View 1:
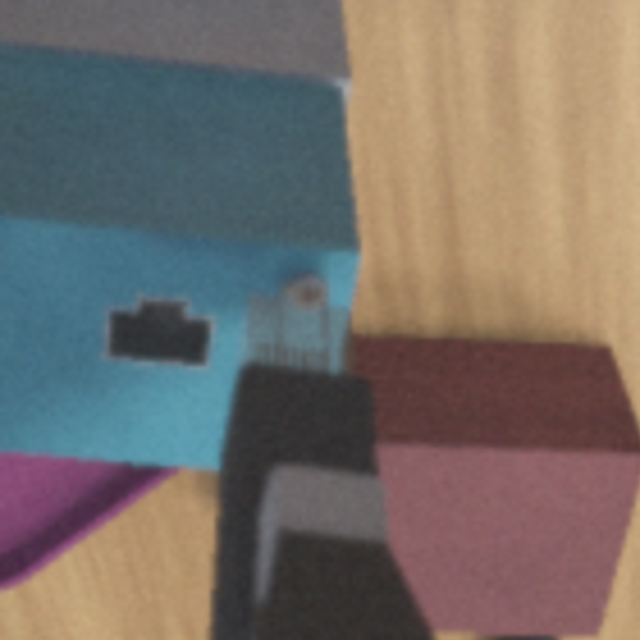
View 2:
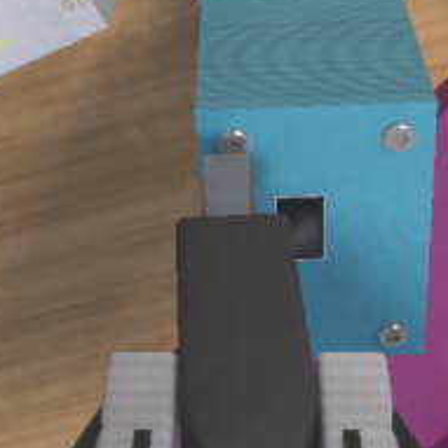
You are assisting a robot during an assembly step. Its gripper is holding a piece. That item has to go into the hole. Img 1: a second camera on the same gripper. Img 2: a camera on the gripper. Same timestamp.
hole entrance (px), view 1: (159, 338)
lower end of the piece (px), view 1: (295, 322)
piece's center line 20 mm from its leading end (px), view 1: (295, 452)
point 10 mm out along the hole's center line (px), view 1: (153, 392)
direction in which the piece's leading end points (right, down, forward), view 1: [0.00, -0.56, 0.83]
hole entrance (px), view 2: (300, 228)
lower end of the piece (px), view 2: (226, 185)
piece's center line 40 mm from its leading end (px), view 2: (246, 401)
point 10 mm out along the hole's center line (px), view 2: (304, 270)
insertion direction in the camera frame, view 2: [-0.01, -0.48, 0.88]
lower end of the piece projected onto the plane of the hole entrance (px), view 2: (227, 152)
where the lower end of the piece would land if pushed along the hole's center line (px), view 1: (293, 277)
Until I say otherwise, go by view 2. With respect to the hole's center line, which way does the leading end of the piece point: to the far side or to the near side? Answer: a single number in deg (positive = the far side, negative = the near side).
-1
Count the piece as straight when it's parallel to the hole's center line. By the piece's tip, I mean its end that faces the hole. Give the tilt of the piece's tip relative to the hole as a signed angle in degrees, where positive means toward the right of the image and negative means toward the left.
-3°
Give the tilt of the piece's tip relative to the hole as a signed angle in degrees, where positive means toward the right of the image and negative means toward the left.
-3°
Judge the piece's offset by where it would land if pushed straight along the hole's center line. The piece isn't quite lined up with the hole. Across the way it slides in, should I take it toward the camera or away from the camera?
away
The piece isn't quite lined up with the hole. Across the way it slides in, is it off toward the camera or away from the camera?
toward
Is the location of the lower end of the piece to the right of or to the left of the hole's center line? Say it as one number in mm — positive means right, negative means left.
-10.7
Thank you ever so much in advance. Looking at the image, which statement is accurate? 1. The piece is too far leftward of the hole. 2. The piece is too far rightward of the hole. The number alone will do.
1
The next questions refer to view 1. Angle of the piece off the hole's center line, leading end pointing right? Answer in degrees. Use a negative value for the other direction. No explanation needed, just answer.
1
